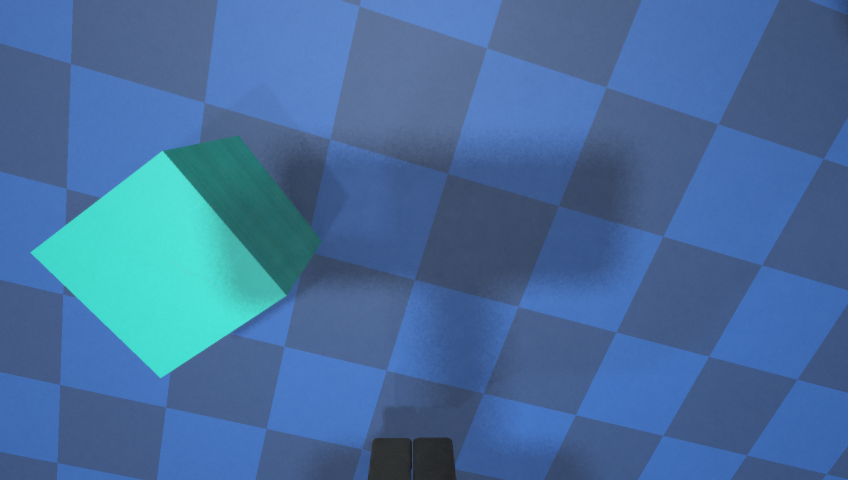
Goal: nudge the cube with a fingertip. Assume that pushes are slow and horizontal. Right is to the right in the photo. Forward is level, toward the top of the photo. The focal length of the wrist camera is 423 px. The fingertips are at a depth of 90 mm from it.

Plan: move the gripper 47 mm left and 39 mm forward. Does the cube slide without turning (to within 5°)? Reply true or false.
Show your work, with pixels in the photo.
The push goes from [412, 457] to [149, 293].
In the photo, it goes mostly left.
The center of mass is at [203, 245]. Projected to the push's height, it's at [196, 250].
The push's line passes below the center of mass.
Pushing left, below the center of mass, turns it clockwise.
Answer: false

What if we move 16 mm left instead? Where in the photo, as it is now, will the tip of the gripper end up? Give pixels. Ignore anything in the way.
[337, 457]

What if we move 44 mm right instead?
[616, 454]

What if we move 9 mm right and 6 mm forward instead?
[454, 434]
